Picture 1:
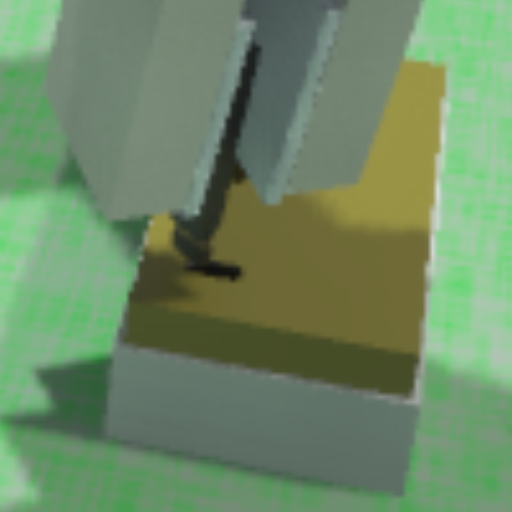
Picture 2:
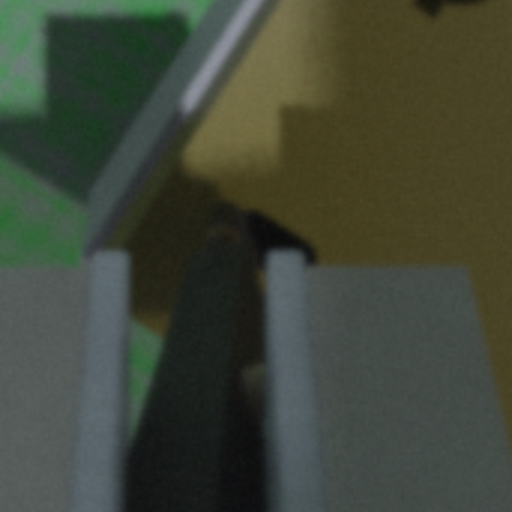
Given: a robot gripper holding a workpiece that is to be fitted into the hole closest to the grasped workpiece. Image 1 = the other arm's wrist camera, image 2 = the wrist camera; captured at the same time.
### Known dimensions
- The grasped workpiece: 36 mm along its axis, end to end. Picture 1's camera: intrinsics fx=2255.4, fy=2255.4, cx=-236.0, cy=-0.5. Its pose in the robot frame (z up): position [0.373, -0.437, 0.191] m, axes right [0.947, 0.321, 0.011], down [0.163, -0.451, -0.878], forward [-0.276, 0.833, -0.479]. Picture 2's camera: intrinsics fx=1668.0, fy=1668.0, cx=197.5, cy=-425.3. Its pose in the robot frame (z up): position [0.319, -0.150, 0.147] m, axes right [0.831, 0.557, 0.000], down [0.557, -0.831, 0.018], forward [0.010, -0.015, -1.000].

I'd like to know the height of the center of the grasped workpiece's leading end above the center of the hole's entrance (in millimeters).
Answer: 1.9 mm
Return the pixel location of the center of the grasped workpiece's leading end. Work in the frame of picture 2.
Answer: (235, 235)
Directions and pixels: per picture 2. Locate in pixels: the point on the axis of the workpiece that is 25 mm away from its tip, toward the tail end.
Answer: (204, 468)
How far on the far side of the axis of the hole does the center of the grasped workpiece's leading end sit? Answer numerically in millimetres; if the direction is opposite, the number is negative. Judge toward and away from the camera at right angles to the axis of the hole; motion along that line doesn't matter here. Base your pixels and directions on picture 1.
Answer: 0.1
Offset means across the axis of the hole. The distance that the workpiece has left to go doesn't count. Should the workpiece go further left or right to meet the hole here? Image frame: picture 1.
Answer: right
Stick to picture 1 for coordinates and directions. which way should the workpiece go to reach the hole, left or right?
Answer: right
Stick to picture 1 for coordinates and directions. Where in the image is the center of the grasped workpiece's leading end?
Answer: (190, 253)
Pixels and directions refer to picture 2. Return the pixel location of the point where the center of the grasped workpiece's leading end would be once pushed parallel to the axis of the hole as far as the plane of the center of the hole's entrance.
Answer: (235, 225)
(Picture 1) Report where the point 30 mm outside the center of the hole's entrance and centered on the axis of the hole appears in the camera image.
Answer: (240, 68)
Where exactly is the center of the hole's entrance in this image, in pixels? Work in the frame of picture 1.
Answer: (214, 269)
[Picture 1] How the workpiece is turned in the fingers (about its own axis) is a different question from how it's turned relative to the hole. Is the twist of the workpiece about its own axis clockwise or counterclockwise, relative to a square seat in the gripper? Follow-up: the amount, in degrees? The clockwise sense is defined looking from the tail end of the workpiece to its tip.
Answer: counterclockwise, 20°
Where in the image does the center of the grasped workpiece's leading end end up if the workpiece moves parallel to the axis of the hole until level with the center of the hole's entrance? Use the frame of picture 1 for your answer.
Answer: (189, 265)
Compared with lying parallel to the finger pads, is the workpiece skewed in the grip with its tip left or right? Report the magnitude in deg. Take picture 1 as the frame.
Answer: Unclear from this view: probably between 12° left and 16° right. A closer look or another angle would help.
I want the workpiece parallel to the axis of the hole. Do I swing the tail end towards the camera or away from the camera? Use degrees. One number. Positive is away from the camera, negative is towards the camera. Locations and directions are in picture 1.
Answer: 10
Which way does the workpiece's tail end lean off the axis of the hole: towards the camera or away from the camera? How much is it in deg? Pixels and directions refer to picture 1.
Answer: towards, 10°
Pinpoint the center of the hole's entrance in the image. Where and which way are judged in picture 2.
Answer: (271, 247)
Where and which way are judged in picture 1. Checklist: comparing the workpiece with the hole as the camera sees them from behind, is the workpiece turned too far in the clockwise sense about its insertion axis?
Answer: Yes
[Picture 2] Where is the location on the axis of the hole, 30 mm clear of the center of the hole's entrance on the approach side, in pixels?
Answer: (294, 465)
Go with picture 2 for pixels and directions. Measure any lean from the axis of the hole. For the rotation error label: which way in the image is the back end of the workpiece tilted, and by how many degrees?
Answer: Left, 6°
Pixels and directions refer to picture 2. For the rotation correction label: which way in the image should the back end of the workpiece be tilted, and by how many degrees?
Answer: Right, 6°
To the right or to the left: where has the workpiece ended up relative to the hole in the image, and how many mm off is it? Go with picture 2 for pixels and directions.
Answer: To the left, 2.6 mm
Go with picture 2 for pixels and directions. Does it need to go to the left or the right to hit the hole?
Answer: right
